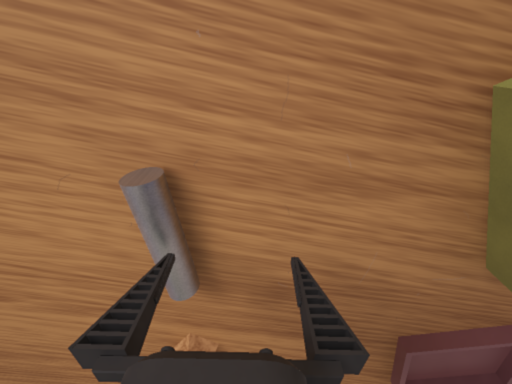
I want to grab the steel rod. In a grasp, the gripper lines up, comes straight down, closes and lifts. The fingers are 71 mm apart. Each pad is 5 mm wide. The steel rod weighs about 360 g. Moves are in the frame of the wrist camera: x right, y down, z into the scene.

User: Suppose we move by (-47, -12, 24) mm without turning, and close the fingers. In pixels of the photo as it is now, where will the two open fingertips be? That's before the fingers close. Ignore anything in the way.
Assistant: (120, 230) and (220, 233)

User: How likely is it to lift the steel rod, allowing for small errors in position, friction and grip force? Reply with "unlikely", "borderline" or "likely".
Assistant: likely
